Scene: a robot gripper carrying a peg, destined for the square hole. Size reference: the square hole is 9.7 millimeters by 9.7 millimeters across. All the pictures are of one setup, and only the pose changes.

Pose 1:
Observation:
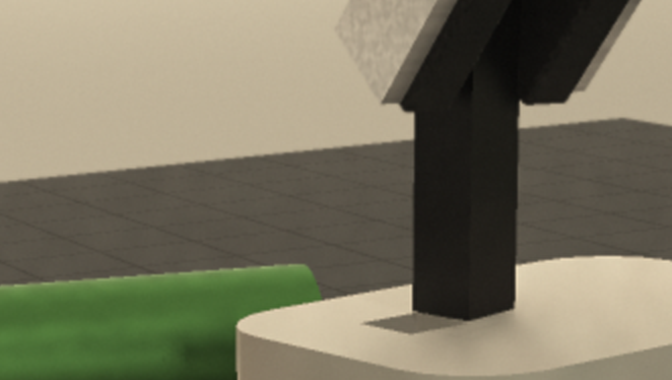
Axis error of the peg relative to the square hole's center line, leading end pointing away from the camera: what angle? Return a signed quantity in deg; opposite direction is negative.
1
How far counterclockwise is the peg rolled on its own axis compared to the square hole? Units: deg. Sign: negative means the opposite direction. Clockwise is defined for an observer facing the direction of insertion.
8
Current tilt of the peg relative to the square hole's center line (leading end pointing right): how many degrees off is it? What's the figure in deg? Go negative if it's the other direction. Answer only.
0
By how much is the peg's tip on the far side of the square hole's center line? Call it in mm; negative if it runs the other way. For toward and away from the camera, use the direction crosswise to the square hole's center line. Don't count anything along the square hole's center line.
6

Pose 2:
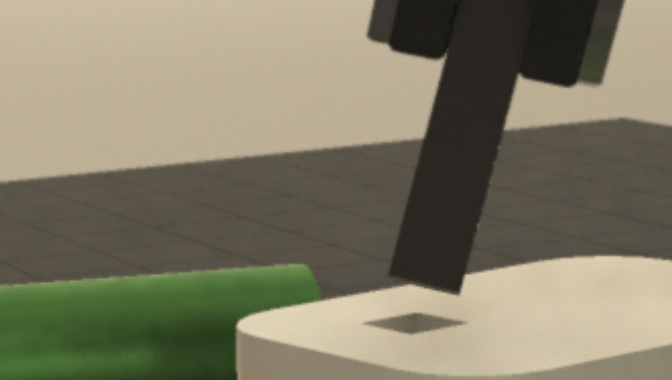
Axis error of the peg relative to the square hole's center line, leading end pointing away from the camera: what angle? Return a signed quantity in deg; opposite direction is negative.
-14
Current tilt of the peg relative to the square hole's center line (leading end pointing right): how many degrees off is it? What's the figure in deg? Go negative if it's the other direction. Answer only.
-14
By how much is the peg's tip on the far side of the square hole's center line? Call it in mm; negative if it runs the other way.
1
